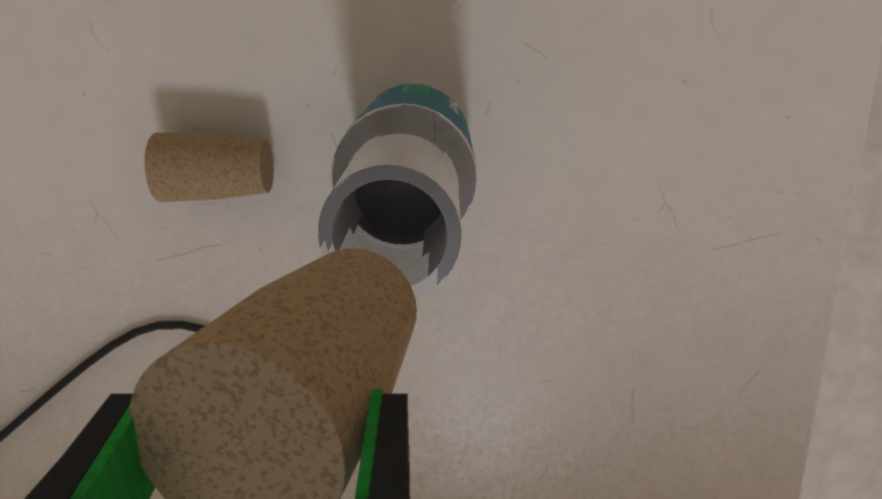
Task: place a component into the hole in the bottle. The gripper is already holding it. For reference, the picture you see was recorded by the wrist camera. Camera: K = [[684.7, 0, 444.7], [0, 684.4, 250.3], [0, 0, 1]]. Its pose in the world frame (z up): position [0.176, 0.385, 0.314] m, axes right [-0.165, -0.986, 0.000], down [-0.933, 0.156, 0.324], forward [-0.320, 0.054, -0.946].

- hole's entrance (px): (389, 236)
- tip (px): (359, 304)
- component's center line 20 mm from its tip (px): (310, 361)
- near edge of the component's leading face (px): (372, 251)
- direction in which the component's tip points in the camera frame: [0.23, -0.32, 0.92]
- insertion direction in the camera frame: [0.00, -0.32, 0.95]
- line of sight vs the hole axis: 18°
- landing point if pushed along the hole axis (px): (380, 233)
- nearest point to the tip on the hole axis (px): (371, 308)
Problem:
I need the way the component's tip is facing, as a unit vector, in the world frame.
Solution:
[-0.03, -0.22, -0.97]
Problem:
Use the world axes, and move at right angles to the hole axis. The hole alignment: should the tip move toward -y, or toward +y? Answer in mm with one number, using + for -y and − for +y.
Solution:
+1.9
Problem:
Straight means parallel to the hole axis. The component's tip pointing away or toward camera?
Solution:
toward
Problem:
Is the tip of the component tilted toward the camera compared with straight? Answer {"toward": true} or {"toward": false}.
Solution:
{"toward": true}
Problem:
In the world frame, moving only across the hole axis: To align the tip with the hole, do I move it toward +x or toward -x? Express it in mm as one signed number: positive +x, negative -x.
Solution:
-1.0
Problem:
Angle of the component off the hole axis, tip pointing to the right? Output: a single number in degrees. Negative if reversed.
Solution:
+12
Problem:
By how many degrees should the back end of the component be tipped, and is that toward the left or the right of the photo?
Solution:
12°, toward the right.
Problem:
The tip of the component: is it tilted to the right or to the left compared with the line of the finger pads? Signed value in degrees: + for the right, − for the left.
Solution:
+13
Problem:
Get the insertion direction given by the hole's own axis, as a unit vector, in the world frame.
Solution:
[0.00, 0.00, -1.00]
